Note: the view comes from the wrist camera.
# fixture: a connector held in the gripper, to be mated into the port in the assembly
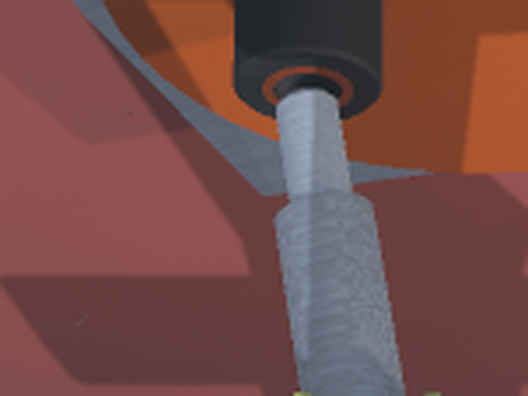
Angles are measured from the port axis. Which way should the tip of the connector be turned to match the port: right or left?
Right
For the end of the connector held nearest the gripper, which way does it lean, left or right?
right
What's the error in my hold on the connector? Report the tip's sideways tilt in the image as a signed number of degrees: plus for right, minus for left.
-9°
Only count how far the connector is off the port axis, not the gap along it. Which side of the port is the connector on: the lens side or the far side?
the lens side
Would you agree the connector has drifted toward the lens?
Yes
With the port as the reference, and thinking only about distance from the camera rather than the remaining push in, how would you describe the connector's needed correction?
Further from the camera
